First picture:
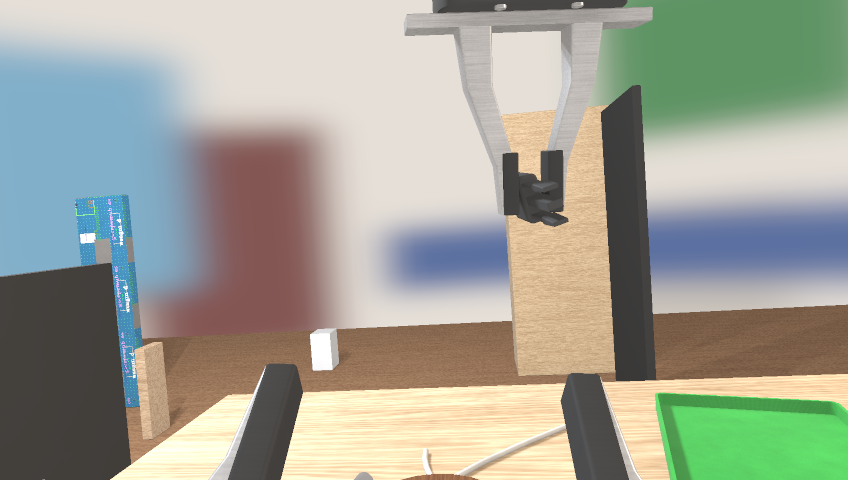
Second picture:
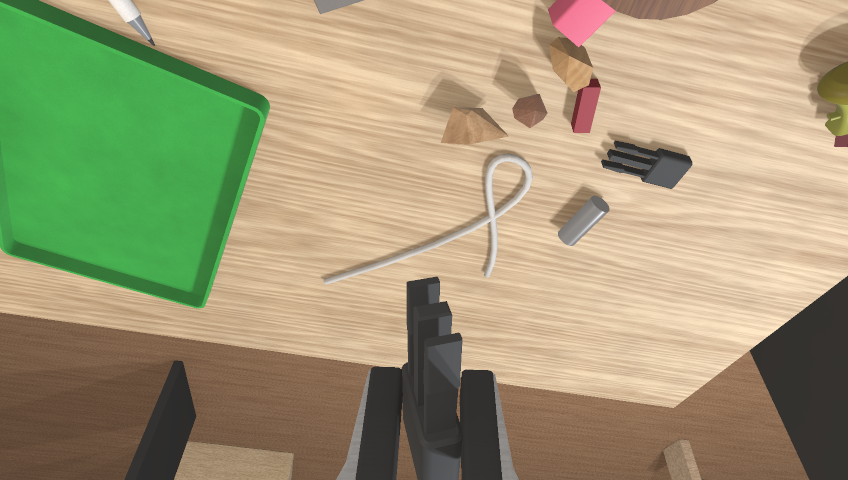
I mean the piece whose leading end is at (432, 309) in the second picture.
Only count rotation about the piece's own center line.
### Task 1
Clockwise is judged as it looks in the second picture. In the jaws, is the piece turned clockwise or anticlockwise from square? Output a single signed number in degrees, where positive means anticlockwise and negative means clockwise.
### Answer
15.9

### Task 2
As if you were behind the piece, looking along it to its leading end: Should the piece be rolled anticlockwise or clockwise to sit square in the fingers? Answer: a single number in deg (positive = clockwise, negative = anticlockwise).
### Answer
-15.9

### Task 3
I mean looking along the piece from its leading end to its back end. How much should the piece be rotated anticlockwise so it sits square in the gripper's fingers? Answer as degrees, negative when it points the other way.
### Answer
-15.9
